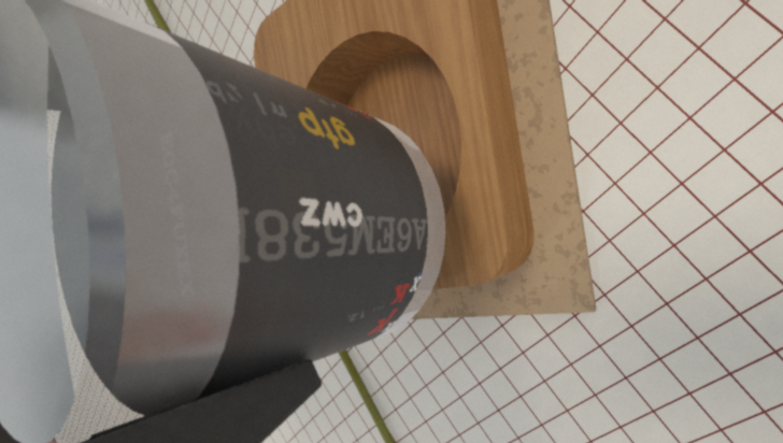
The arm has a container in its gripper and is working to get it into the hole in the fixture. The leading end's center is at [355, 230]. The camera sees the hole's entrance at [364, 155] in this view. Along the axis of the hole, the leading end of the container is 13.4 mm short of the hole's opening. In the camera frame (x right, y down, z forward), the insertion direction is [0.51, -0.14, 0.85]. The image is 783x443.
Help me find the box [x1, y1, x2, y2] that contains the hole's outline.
[293, 31, 461, 266]

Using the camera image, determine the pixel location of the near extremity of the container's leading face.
[442, 238]

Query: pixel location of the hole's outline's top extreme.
[362, 33]

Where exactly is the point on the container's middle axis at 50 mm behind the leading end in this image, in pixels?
[146, 227]

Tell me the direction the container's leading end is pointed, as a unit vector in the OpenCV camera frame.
[0.47, -0.07, 0.88]

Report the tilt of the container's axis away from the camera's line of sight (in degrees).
43.4 degrees

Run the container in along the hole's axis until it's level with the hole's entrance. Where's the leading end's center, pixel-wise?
[386, 227]

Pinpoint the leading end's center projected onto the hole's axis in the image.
[331, 151]

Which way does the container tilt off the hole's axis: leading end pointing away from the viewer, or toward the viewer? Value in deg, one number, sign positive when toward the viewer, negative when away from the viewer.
-2.6

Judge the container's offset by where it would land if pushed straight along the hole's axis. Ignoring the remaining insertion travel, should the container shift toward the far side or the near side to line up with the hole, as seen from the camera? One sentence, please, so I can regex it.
It should shift toward the far side.

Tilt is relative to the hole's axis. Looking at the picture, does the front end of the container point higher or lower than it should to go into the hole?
lower

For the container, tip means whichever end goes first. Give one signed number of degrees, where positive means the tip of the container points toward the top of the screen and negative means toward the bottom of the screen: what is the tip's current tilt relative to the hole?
-4.7

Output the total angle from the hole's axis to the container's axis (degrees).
5.4 degrees
